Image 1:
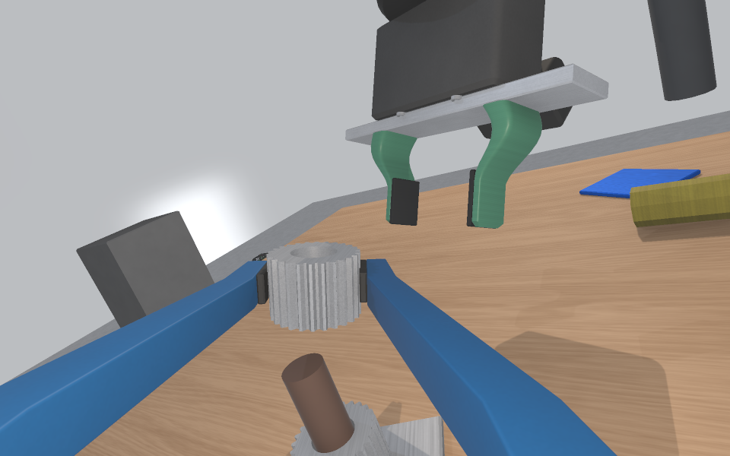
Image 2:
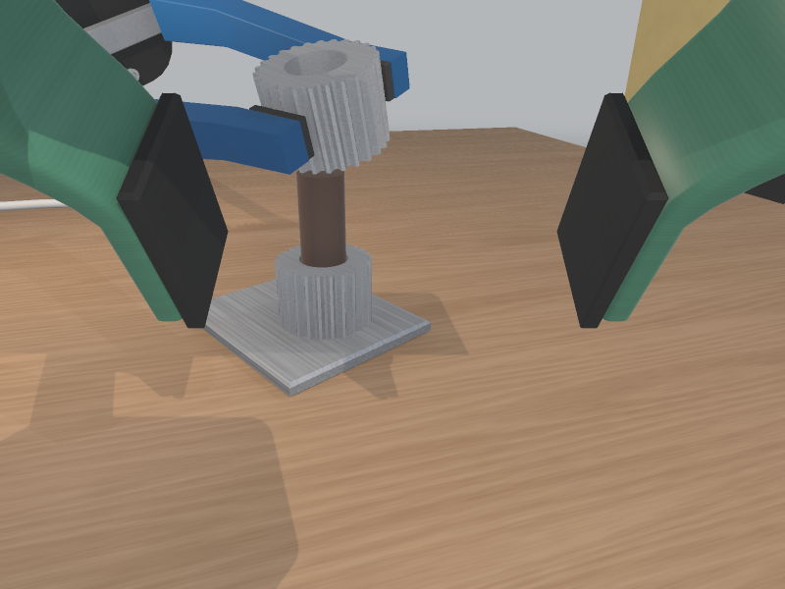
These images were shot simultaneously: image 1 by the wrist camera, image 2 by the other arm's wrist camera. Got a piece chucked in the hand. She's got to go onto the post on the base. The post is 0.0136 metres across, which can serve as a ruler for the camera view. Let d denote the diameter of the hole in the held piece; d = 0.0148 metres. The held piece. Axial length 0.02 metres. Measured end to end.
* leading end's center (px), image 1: [316, 312]
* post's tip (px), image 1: [302, 367]
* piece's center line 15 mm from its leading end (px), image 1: [314, 267]
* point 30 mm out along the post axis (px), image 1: [262, 281]
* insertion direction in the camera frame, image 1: [0.34, 0.91, 0.25]
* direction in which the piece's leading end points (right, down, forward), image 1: [0.01, 0.98, 0.19]
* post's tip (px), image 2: [320, 172]
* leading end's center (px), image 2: [332, 143]
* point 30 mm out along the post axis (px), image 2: [315, 56]
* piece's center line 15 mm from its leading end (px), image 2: [320, 84]
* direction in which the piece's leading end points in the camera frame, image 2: [0.12, 0.72, 0.68]
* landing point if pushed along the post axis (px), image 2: [334, 183]
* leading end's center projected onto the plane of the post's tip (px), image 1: [327, 339]
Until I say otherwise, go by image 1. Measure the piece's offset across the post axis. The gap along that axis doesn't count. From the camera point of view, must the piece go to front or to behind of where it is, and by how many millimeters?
To front, 9.1 mm
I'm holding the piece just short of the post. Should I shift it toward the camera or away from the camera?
I should shift it toward the camera.
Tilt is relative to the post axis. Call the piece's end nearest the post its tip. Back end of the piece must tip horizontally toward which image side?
Left
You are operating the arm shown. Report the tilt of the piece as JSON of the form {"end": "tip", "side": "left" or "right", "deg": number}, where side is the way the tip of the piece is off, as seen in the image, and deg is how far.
{"end": "tip", "side": "left", "deg": 20}
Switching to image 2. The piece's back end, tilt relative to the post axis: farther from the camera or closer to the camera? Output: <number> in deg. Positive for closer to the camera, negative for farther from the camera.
17
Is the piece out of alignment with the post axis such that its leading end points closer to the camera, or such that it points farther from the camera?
farther
